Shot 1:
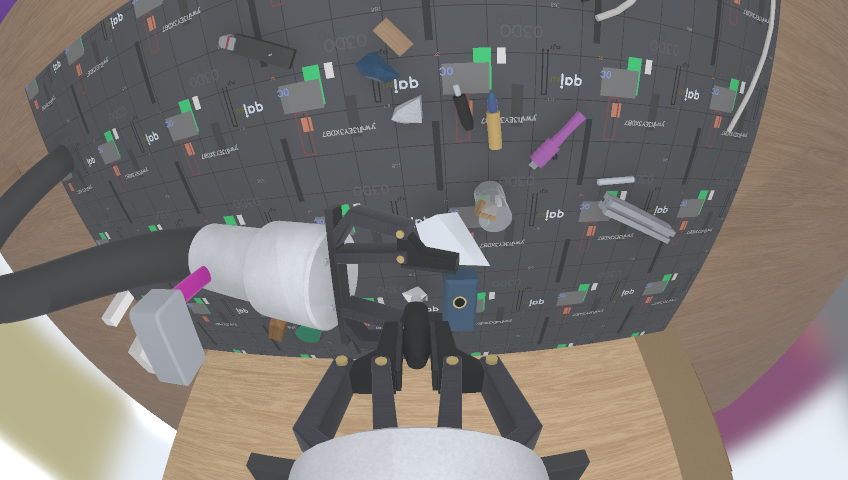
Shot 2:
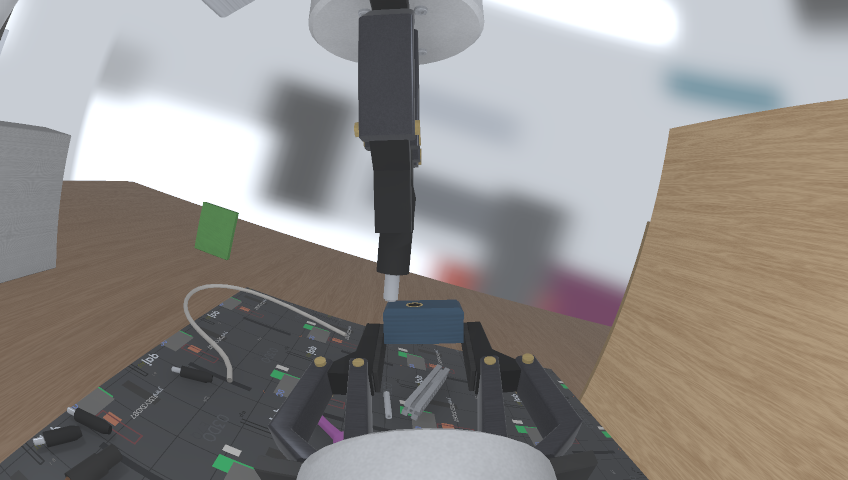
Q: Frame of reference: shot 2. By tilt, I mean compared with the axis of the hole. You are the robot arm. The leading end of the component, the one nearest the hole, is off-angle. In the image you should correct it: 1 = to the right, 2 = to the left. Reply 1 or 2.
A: 1
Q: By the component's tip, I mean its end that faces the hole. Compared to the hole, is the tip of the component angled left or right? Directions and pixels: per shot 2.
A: Left.
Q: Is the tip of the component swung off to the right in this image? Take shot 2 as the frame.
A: No.
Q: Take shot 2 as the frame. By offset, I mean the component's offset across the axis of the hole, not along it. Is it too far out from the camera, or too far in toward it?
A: Too far in toward the camera, 23.7 mm.
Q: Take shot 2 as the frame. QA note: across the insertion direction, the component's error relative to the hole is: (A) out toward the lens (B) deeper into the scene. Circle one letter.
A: A
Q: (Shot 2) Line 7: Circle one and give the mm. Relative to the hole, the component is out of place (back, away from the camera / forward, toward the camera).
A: Forward, toward the camera, 23.7 mm
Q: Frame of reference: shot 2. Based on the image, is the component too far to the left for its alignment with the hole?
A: Yes
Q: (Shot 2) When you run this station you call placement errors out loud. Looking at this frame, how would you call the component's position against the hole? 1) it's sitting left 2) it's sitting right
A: 1
